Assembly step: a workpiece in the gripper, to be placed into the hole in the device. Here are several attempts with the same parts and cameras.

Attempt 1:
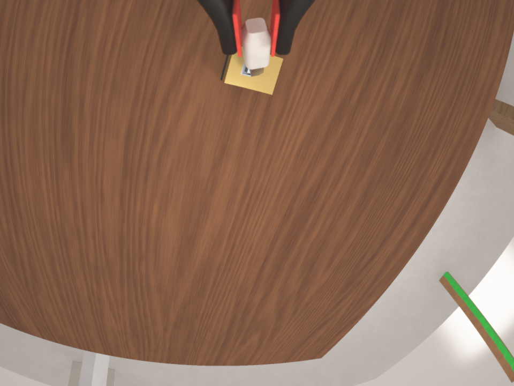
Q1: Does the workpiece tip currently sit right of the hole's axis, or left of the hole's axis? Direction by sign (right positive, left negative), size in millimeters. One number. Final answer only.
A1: 2
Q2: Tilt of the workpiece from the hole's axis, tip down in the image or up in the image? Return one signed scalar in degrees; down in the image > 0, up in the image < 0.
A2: 31
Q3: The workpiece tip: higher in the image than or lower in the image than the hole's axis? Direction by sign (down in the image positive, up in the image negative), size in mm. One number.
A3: 1
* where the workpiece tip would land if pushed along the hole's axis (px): [254, 69]

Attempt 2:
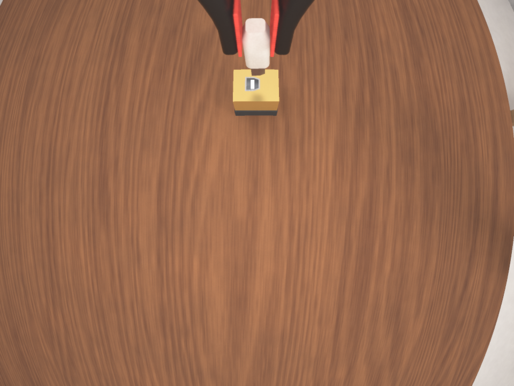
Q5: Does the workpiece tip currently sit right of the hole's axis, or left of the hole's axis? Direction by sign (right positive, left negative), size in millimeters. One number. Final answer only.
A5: 4
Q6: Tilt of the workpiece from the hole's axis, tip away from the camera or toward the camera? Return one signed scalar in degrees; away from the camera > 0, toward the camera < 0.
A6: 0
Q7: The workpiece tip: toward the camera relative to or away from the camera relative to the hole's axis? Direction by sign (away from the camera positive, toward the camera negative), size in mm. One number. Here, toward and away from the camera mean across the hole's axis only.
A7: -2
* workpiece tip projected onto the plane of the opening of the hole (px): [258, 86]

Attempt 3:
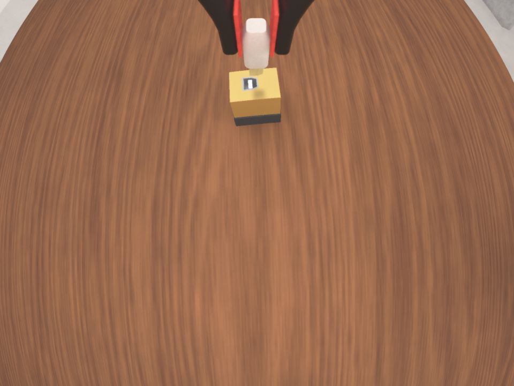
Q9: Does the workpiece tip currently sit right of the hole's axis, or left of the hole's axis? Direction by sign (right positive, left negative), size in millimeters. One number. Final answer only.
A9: 4
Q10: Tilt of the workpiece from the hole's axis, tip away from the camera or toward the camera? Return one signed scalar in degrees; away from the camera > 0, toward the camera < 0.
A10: 13
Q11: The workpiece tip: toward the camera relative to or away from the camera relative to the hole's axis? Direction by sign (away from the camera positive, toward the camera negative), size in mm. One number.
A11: 0
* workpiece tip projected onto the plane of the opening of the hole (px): [257, 82]

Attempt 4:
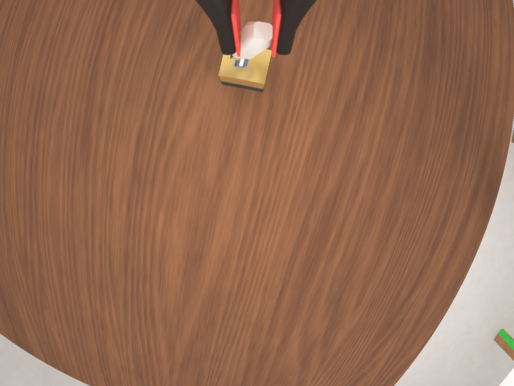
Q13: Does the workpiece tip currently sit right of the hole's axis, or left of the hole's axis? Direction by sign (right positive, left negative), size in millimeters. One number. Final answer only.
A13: -2
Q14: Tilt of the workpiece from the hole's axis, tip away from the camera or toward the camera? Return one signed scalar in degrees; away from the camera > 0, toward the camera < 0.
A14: 6
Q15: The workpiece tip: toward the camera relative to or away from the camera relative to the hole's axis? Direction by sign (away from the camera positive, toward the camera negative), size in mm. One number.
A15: 0
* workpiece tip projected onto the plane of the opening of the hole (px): [238, 61]

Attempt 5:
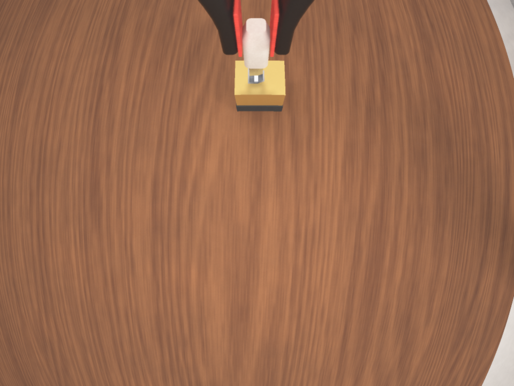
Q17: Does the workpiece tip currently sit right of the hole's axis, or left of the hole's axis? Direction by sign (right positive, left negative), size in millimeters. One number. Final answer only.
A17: 0
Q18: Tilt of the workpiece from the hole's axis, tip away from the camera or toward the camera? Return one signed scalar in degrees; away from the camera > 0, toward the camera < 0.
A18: 0
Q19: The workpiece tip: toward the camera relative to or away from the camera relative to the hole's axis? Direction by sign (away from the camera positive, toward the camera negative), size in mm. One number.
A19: 0
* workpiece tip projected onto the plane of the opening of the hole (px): [256, 75]

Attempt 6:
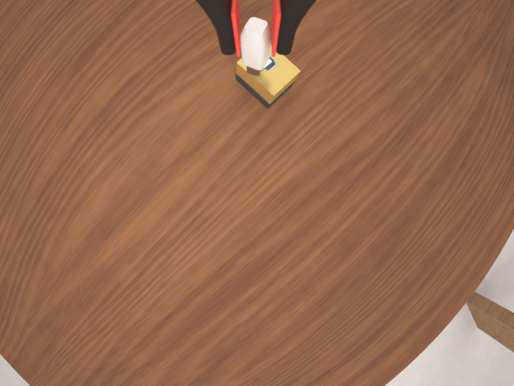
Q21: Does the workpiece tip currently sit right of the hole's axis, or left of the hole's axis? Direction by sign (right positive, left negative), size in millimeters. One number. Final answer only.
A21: -5
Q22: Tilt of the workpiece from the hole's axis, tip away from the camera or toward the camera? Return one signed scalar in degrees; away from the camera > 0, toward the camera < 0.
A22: -4
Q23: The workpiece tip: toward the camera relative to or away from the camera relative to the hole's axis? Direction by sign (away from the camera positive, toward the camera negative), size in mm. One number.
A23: -7
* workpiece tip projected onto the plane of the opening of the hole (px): [255, 71]

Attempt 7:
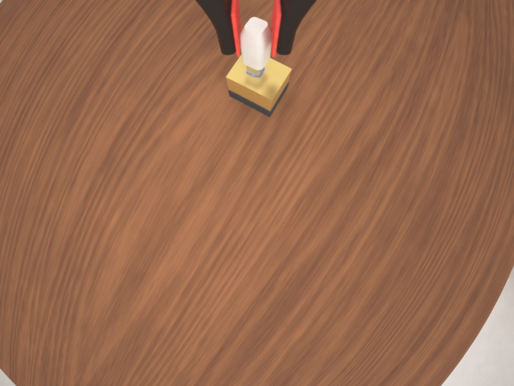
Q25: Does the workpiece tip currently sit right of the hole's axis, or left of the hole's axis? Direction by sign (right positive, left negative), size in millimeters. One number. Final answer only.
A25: 0
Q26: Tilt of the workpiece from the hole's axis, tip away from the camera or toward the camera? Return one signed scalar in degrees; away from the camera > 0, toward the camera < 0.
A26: 0
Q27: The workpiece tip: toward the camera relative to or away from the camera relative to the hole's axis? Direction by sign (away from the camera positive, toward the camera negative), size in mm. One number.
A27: 0
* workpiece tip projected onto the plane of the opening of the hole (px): [256, 69]
